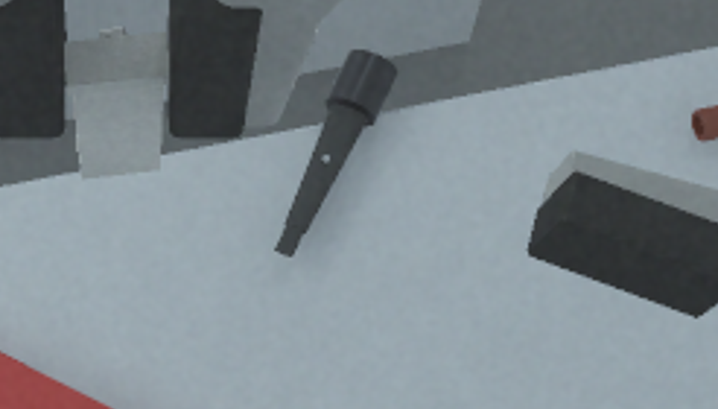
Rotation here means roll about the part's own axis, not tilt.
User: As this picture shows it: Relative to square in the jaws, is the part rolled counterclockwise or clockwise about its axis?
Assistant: counterclockwise
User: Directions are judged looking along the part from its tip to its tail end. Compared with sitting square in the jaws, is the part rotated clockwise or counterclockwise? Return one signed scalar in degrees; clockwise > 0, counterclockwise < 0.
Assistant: +7
